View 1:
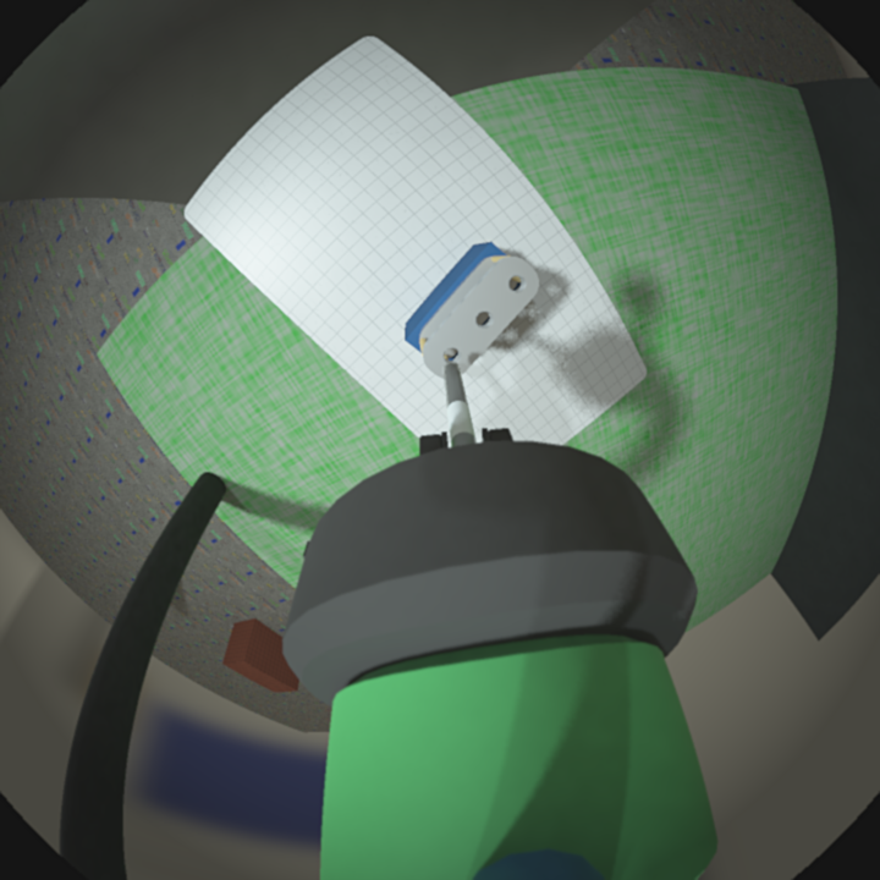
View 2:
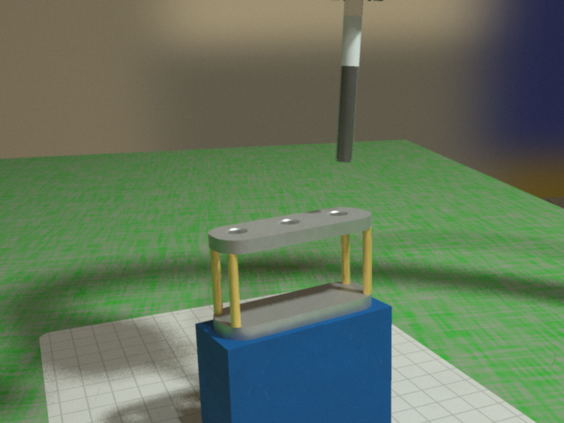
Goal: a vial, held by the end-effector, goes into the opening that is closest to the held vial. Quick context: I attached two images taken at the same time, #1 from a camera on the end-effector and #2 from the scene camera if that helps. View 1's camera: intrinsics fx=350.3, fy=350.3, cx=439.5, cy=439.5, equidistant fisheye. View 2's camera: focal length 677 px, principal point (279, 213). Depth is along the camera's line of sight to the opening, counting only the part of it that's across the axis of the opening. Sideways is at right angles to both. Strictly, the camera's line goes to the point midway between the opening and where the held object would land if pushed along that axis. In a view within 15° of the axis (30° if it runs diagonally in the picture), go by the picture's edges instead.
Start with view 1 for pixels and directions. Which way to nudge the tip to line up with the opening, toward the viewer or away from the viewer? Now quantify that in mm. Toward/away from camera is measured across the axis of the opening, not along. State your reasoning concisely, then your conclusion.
View 1: tip at (451, 368), opening at (452, 356)
View 2: tip at (343, 161), opening at (337, 213)
Let g be the gap along the axis, d the offset away from view 1's camera, and s the offset to the right in view 1
s ≈ -3.5 mm
In view 1 it looks 6.2 mm out along the axis: 0.3 g + 0.95 d + 0.02 s = 6.2
In view 2 it looks 28.3 mm out along the axis: 0.97 g + 0.23 d - 0.03 s = 28.3
Solving: g = 29.7 mm, d = -2.8 mm
=> Away, 2.8 mm
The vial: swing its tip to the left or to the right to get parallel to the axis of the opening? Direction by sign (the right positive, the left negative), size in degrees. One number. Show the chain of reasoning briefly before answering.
Tip at (451, 368)
50 mm back along its center line: (458, 410)
If it were straight, that would be at (465, 404)
The difference has a component of 8.9 px to the left
At about 2.3 px/mm, that's 8.9 / 2.3 = 3.9 mm
Its tail end leans asin(3.9 / 50) = 4° that way, so its tip points to the right
=> -4
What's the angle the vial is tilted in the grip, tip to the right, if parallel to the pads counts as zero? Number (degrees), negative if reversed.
0
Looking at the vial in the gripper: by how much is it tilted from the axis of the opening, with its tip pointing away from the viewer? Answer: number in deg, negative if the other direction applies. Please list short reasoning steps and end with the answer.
If it were straight, the vial would be seen about 20° from end-on
It's seen about 22° from end-on
Its tail end leans 22 - 20 = 2° away from the viewer, so its tip points toward the viewer
=> -2
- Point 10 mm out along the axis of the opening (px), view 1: (454, 360)
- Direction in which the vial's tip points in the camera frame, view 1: [-0.03, -0.54, 0.84]
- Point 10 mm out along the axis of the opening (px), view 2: (337, 195)
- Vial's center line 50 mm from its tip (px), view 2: (349, 67)
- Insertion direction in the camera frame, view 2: [0.03, 0.97, 0.23]
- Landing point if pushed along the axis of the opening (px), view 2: (344, 214)
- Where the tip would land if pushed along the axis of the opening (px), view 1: (445, 354)
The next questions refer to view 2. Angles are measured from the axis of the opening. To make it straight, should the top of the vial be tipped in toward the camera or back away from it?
It should be tipped 2 degrees in toward the camera.
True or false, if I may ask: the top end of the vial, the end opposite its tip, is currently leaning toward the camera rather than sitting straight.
False
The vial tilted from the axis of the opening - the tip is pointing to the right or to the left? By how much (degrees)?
Left, 4°
